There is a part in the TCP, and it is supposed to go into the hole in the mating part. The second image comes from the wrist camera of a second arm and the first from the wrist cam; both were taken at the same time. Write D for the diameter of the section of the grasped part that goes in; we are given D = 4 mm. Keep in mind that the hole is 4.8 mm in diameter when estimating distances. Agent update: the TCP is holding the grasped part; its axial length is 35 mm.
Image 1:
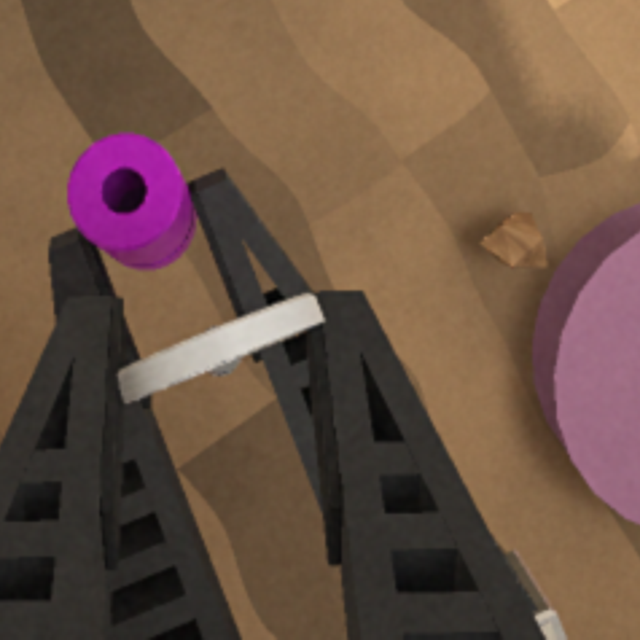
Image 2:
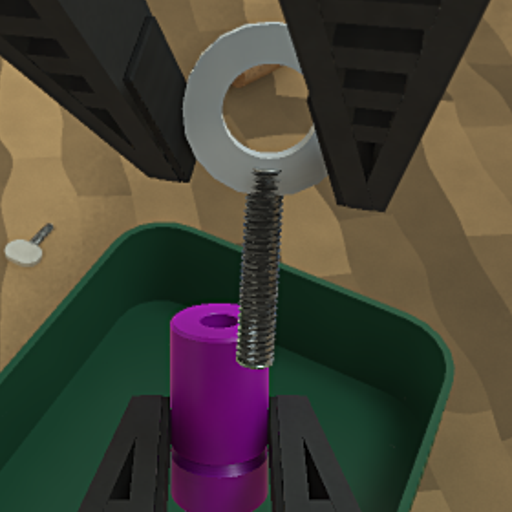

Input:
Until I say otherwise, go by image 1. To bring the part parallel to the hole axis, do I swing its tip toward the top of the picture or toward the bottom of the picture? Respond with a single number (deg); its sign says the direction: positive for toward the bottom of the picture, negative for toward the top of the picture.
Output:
1

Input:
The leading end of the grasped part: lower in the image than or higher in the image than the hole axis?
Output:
lower

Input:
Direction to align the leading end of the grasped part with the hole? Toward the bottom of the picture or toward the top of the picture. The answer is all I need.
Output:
up

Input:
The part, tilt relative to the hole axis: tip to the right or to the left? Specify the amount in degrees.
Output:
left, 3 deg

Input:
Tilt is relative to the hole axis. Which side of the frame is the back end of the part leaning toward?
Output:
Right
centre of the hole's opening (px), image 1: [123, 190]
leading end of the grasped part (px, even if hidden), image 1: [219, 355]
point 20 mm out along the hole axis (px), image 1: [97, 159]
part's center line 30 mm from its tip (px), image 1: [220, 346]
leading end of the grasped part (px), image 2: [254, 361]
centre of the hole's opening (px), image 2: [219, 320]
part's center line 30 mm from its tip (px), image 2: [271, 76]
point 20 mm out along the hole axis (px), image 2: [219, 161]
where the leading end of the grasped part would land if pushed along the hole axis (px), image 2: [254, 388]
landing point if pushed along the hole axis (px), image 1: [221, 356]

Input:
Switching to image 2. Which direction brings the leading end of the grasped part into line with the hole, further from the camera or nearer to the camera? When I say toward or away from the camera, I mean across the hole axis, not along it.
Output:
further

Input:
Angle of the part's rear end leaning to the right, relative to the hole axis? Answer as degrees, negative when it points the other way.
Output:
3
